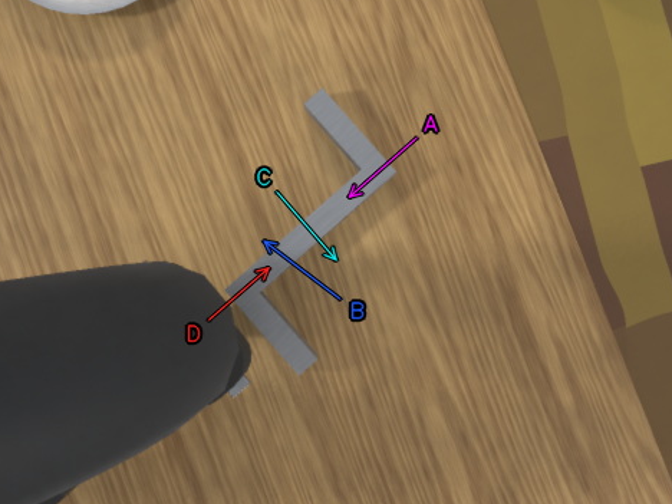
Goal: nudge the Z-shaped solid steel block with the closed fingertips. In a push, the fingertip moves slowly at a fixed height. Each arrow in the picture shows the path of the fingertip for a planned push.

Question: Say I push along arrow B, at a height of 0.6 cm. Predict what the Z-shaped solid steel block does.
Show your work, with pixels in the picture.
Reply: The push goes from (340, 299) to (264, 241).
In the picture, it goes mostly left.
The center of mass is at (311, 231).
The push's line passes below the center of mass.
Pushing left, below the center of mass, turns it clockwise.
Answer: It slides, and turns clockwise by about 25° (seen from above).
